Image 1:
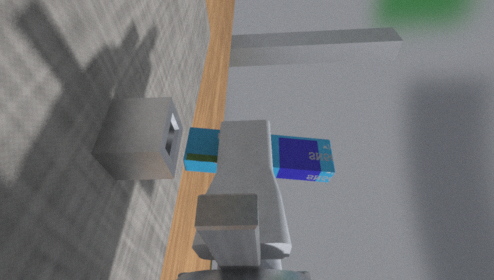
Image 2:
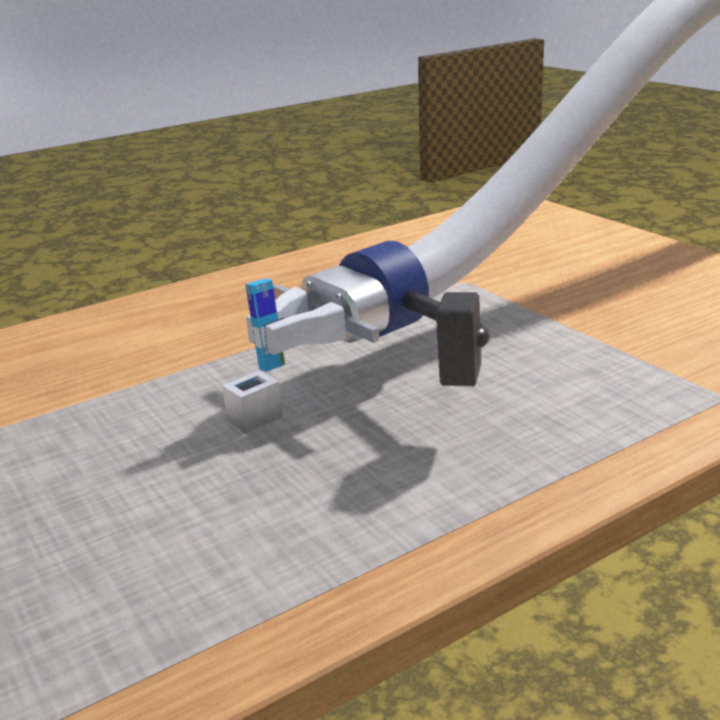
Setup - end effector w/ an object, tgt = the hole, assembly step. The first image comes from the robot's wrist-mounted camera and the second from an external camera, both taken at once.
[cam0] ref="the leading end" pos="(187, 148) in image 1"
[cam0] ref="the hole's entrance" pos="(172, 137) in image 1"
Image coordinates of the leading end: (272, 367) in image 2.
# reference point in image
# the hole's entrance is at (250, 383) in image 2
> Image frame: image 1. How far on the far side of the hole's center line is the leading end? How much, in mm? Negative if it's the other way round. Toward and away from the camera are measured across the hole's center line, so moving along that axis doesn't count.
-15.5
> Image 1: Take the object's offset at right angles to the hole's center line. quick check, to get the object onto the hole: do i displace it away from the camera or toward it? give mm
away from the camera, 15.5 mm
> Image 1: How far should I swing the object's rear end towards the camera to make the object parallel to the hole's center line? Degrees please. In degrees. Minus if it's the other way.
6
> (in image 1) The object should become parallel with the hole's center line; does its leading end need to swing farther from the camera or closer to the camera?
Farther
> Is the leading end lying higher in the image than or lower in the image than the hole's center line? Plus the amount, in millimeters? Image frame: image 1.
5.0 mm lower
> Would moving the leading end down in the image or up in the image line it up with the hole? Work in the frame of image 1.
Up
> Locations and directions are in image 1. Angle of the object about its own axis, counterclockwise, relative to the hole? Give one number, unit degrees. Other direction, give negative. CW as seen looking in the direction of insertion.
0
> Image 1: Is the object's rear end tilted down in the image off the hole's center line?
Yes
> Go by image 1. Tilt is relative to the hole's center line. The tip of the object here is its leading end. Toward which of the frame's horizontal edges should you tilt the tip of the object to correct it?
Toward the bottom edge
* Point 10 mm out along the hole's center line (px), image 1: (193, 137)
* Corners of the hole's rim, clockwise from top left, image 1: (172, 117), (177, 129), (172, 158), (166, 147)
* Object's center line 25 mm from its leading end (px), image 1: (245, 153)
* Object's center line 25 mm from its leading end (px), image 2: (266, 333)
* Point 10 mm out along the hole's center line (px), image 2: (249, 370)
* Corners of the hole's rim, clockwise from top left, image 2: (236, 385), (256, 377), (264, 381), (244, 390)
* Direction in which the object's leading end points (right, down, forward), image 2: [0.12, 0.94, 0.32]
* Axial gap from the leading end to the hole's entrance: 11.0 mm
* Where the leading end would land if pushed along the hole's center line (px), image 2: (273, 381)
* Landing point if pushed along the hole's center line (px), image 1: (161, 149)
